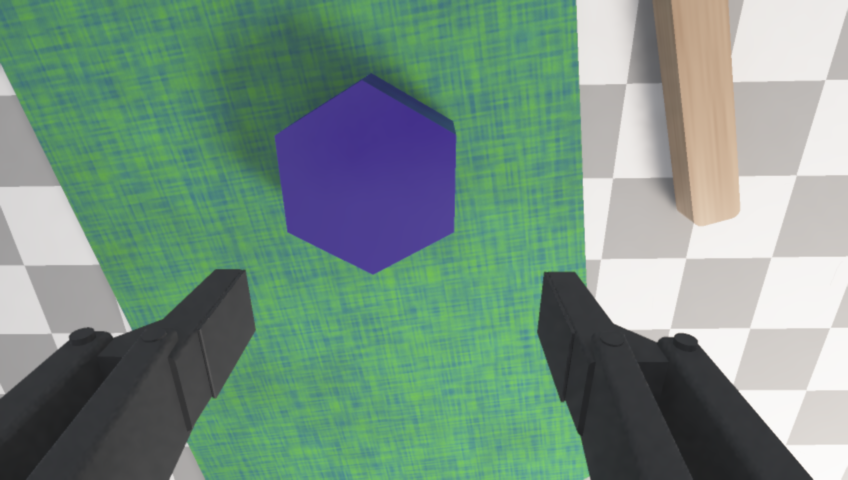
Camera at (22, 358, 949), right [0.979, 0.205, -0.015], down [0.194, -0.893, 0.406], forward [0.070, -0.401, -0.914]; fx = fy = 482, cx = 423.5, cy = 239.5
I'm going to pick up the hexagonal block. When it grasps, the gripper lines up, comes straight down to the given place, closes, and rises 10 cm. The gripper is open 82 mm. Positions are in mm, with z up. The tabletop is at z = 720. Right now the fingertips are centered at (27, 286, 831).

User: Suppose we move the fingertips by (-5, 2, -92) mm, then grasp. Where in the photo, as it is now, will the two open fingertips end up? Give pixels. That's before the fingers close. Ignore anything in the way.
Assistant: (309, 189) and (489, 190)

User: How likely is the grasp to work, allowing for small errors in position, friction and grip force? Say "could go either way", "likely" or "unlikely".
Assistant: unlikely
